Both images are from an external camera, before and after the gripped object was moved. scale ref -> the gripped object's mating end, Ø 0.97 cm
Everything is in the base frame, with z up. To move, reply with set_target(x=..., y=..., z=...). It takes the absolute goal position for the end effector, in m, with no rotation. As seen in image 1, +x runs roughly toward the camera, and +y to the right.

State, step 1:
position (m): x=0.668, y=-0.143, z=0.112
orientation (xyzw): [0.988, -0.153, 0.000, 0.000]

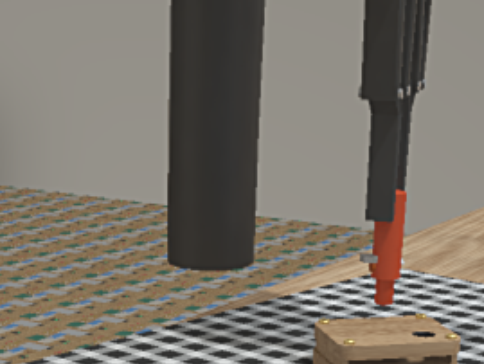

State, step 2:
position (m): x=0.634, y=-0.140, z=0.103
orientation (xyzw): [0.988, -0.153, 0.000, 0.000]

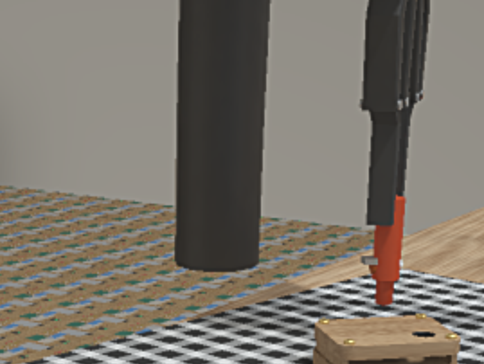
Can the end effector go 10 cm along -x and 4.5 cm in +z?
set_target(x=0.534, y=-0.140, z=0.148)
